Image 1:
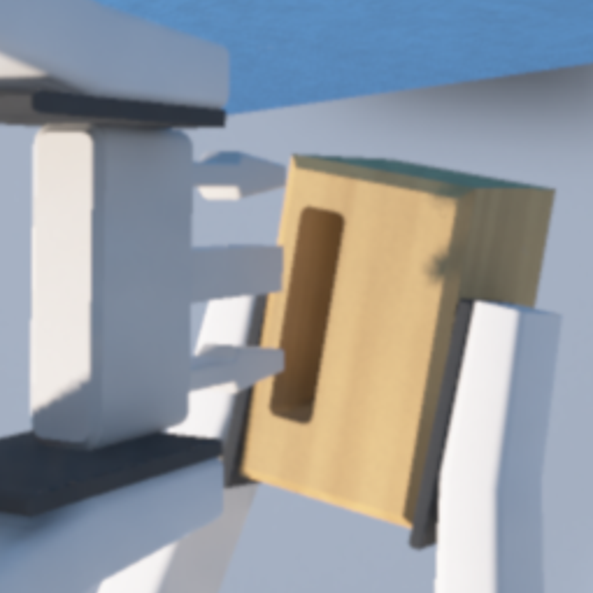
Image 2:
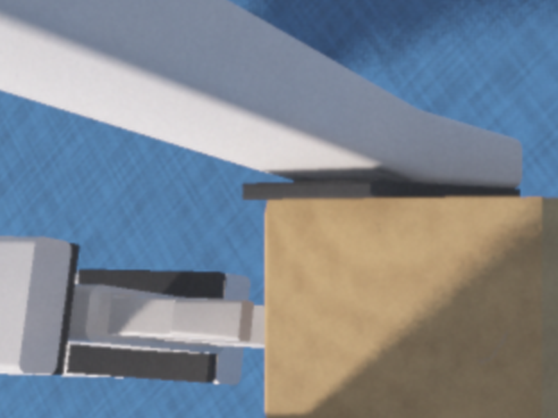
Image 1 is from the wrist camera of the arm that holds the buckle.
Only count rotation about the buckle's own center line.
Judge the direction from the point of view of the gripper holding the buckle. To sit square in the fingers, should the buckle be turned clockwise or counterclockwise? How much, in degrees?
0 degrees
